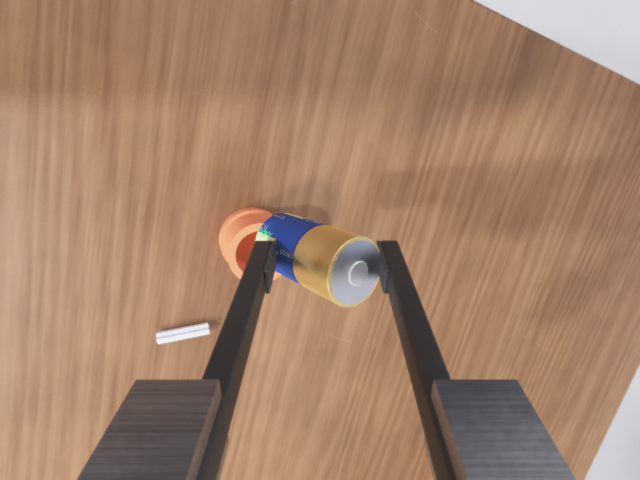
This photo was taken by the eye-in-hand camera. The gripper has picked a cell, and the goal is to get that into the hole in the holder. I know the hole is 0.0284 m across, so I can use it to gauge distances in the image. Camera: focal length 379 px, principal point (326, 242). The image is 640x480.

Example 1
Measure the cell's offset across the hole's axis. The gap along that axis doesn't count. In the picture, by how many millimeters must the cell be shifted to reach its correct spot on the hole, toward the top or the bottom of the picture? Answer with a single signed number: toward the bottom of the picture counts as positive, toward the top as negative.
+22 mm
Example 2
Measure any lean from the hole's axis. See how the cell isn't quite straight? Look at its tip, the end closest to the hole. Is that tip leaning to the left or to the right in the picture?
Left
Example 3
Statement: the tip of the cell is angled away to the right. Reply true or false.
false
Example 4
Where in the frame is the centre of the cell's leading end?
(280, 241)
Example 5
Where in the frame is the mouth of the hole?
(260, 254)
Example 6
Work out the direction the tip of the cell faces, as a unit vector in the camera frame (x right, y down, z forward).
[-0.62, -0.22, 0.75]
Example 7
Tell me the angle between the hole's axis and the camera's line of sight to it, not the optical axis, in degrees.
22°
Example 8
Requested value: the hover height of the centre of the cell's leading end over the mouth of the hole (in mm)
46 mm
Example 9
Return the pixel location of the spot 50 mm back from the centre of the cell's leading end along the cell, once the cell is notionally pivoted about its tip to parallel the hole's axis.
(314, 285)
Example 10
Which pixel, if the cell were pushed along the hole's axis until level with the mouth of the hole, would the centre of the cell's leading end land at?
(261, 217)
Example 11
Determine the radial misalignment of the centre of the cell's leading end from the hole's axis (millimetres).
22 mm
